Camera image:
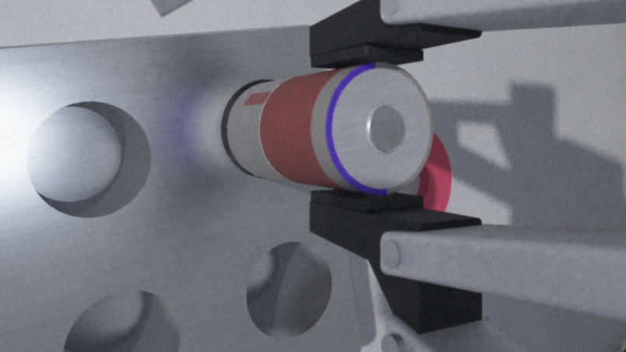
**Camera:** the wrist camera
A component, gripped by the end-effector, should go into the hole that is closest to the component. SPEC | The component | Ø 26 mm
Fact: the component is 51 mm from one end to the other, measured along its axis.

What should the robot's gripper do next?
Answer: It's lined up and straight, so slide it straight in.
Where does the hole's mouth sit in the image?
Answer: (267, 129)
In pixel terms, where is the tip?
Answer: (271, 130)
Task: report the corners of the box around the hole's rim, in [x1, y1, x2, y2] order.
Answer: [221, 79, 310, 178]
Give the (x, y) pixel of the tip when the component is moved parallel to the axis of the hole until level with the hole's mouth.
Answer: (267, 130)
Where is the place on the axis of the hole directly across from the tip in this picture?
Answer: (271, 128)
